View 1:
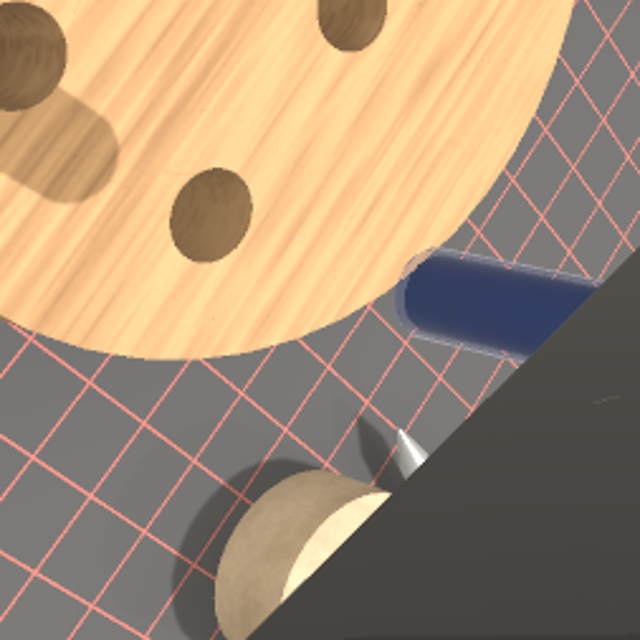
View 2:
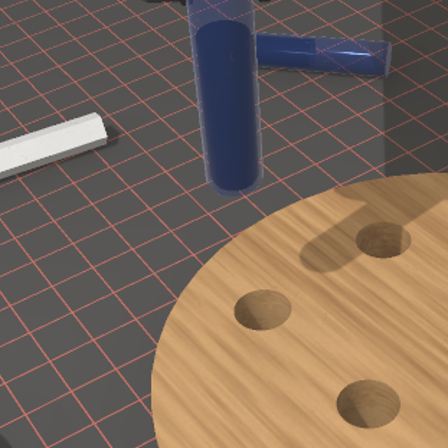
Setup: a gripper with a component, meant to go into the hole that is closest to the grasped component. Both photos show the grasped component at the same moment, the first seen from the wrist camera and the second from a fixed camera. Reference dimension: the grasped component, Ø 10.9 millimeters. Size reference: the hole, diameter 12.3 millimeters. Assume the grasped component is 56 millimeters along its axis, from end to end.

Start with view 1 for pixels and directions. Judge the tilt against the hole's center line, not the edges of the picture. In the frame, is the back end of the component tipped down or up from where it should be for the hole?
up

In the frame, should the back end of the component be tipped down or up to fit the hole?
down

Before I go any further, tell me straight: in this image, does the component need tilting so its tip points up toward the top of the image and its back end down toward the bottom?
Yes

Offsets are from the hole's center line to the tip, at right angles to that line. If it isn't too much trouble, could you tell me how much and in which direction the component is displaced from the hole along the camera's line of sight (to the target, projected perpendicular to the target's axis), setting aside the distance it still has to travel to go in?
2.3 mm away from the camera

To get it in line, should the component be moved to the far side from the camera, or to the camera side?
To the camera side, 2.3 mm.

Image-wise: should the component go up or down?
Up

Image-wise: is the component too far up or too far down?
Too far down

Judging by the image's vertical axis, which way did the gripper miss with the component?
Down
